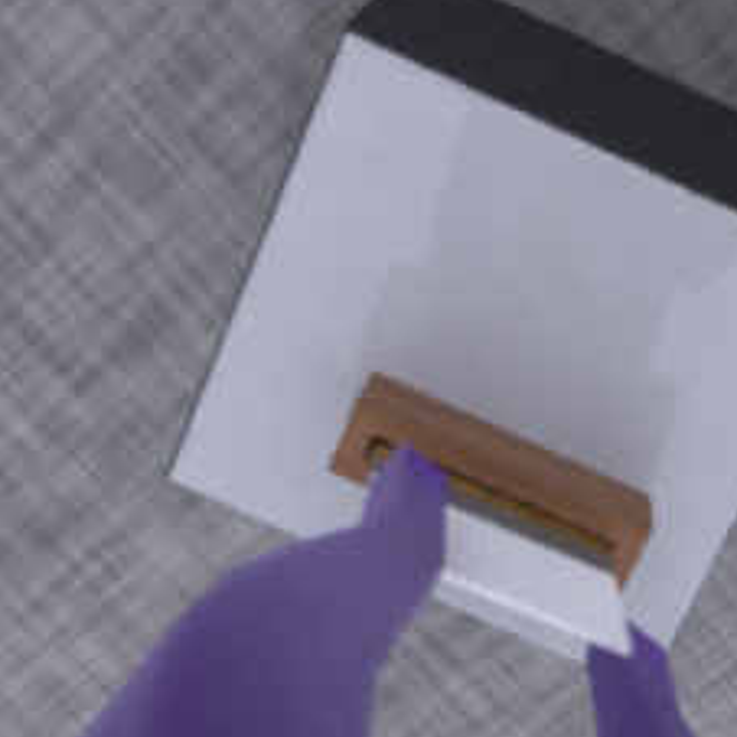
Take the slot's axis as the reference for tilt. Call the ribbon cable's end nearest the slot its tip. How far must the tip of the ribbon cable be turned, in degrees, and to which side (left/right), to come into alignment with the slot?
4 degrees, right
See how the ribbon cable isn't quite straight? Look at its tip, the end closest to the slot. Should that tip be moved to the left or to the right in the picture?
Right
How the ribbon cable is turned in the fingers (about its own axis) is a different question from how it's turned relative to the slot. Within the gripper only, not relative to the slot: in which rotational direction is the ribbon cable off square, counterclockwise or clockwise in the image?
Counterclockwise
